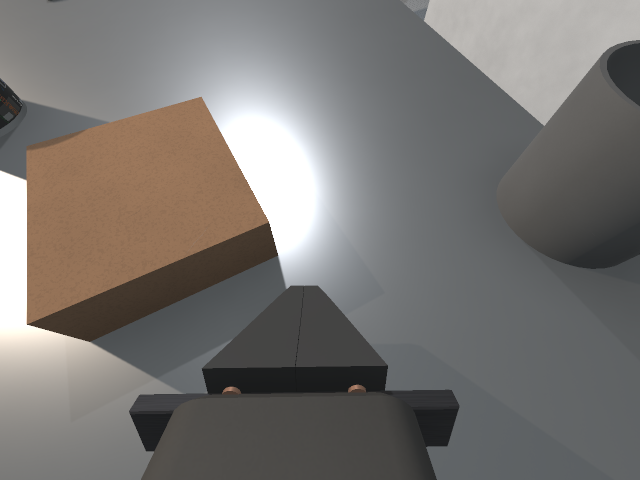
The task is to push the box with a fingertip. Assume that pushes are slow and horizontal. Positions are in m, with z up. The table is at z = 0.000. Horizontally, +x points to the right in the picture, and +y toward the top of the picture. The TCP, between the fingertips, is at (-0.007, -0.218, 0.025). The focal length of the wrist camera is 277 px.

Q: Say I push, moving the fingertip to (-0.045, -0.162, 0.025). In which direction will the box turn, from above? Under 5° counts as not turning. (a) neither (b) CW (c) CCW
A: c

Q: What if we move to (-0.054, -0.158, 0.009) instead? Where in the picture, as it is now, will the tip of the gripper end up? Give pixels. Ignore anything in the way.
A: (236, 218)
